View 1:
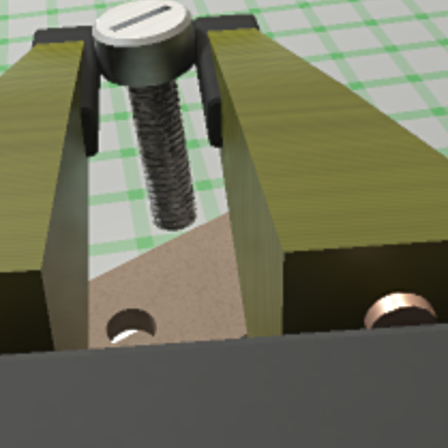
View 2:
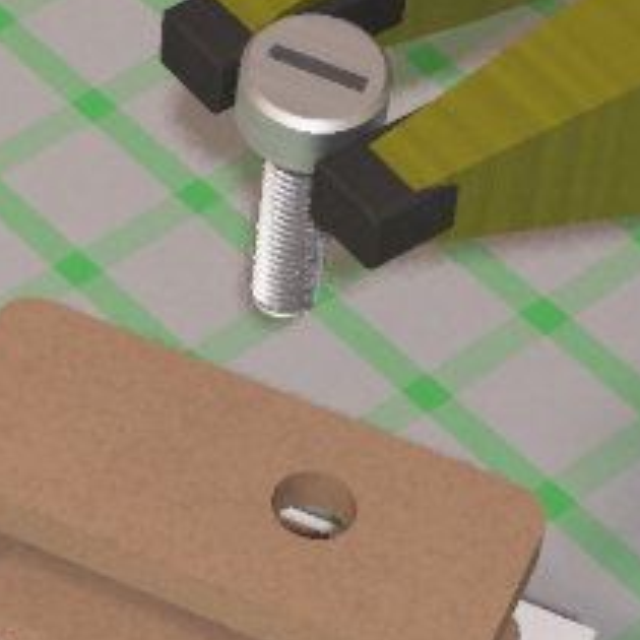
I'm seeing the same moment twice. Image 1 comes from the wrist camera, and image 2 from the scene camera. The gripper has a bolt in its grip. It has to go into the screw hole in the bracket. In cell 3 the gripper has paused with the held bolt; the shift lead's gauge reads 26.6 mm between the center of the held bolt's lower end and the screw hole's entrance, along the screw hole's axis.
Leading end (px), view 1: [174, 217]
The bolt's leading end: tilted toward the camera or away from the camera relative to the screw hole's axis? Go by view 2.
Away
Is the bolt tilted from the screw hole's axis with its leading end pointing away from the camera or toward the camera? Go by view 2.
Away
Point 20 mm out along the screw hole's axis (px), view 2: [332, 387]
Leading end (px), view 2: [283, 290]
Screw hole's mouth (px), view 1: [131, 328]
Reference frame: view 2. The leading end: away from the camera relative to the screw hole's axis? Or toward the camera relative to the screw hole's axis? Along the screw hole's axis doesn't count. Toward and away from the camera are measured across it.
Away
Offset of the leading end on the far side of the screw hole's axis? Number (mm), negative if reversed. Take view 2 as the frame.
6.7
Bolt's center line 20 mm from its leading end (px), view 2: [300, 176]
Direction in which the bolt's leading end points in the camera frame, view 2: [0.01, 0.67, 0.74]
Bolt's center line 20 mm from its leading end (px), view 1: [158, 119]
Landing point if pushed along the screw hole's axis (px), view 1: [181, 323]
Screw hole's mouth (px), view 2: [314, 505]
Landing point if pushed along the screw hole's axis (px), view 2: [261, 448]
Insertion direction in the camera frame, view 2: [-0.01, 0.75, 0.66]
